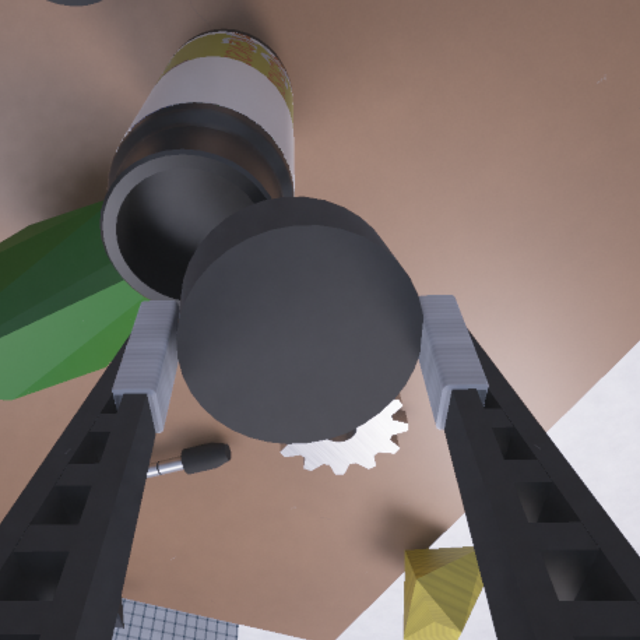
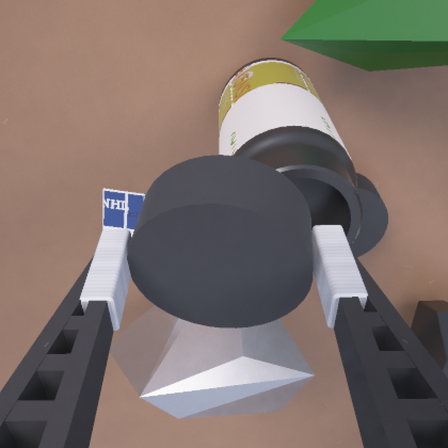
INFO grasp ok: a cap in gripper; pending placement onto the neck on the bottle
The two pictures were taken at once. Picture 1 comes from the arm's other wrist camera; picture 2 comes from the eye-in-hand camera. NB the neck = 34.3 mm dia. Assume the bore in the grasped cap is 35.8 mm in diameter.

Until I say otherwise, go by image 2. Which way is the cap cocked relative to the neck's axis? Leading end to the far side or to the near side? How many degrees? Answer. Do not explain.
Near side, 8°
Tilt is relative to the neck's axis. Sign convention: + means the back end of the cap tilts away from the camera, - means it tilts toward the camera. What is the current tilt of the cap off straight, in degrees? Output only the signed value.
+8
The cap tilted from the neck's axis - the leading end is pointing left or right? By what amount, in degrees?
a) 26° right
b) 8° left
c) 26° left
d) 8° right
d
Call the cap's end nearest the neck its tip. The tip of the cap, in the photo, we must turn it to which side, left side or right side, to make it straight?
left
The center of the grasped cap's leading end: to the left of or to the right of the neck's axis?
Left
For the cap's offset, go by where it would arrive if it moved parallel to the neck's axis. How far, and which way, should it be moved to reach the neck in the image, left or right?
16.9 mm right
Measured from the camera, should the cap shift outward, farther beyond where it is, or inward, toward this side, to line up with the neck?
Outward
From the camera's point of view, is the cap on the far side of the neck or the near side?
The near side
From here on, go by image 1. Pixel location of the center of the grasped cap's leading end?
[290, 303]
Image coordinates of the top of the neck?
[191, 240]
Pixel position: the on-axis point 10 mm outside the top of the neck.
[184, 268]
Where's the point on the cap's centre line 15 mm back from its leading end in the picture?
[301, 343]
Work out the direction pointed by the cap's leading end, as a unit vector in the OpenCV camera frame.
[-0.09, -0.48, 0.87]
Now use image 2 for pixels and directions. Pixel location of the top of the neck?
[295, 226]
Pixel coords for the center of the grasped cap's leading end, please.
[225, 225]
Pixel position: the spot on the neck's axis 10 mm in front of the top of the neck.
[301, 249]
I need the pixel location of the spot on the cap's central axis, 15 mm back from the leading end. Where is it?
[218, 273]
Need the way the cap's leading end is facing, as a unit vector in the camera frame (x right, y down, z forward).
[0.13, -0.73, 0.67]
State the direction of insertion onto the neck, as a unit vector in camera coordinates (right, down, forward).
[0.02, -0.62, 0.79]
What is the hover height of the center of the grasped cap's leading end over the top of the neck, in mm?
10.3 mm
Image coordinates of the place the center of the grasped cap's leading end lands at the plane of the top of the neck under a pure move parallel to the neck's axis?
[224, 202]
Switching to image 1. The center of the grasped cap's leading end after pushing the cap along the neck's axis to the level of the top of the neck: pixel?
[290, 273]
